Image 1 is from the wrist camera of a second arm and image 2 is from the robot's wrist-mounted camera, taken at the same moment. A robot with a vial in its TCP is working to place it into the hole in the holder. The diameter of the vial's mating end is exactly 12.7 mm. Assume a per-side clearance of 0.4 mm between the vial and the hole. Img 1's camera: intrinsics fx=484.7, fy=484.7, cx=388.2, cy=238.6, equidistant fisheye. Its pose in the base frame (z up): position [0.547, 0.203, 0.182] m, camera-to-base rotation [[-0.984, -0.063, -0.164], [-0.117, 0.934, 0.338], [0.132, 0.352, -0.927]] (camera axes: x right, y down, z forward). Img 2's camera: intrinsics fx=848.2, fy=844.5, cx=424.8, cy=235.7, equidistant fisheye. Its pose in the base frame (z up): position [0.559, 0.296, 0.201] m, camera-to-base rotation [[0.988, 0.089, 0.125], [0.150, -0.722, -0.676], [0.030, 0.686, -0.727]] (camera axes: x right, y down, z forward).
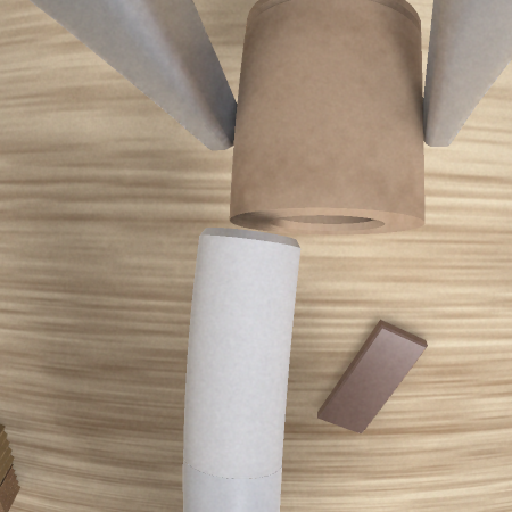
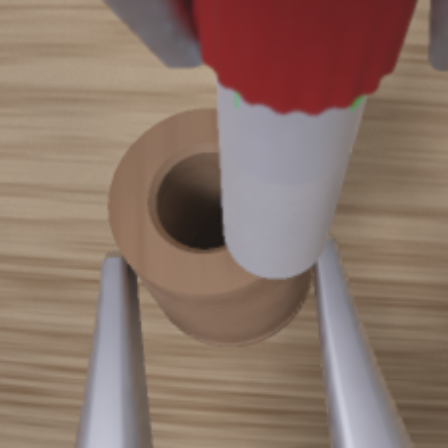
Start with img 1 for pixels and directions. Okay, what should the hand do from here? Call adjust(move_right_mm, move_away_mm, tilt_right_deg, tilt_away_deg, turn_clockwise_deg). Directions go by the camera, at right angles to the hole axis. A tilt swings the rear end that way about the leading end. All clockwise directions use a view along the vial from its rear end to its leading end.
adjust(9.8, 4.6, 6, -1, 0)
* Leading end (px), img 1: (250, 234)
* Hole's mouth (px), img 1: (327, 224)
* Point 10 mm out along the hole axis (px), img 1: (326, 298)
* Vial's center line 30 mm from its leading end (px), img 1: (232, 468)
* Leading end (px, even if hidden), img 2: (275, 232)
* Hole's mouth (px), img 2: (206, 196)
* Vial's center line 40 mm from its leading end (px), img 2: (295, 55)
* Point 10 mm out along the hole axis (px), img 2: (194, 163)
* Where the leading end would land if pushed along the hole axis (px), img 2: (276, 238)
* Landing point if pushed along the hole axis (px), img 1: (251, 217)

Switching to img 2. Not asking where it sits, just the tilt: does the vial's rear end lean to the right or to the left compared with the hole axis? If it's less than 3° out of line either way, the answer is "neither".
Right

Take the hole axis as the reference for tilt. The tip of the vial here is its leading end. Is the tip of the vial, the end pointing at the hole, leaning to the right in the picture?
No
